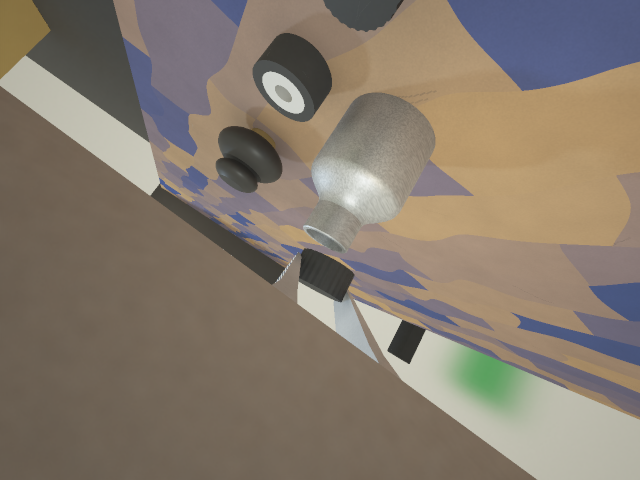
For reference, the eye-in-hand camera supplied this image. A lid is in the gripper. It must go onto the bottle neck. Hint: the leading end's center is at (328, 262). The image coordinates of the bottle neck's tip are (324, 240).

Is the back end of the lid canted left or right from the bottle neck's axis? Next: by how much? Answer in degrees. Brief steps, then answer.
Leading end at (328, 262)
10 mm back along its center line: (319, 280)
If it were straight, that would be at (318, 280)
The difference has a component of 1.0 px right
At about 2.11 px/mm, that's 1.0 / 2.11 = 0.5 mm
Its back end leans asin(0.5 / 10) = 3° that way, so its leading end points left
Answer: Right, 3°

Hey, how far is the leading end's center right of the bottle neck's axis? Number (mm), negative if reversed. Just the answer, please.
7.2

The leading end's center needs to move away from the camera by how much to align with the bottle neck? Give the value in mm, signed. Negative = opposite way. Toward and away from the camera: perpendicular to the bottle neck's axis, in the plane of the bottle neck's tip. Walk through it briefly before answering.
Leading end at (328, 262), bottle neck at (324, 240)
Gap along the axis ≈ 6.3 mm
Pushed straight on, it lands at (335, 251)
Its miss has a component of 3.7 px away from the camera
Scale that way ≈ 0.44 px/mm
Offset = 3.7 / 0.44 = 8.4 mm
Answer: -8.4

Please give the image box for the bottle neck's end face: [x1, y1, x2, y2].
[303, 226, 345, 253]

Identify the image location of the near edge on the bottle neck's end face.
(326, 235)

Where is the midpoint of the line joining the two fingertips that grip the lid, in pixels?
(317, 277)

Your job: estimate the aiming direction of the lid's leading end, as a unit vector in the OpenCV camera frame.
[0.46, -0.86, 0.22]

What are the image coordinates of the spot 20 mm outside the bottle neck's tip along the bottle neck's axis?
(301, 278)
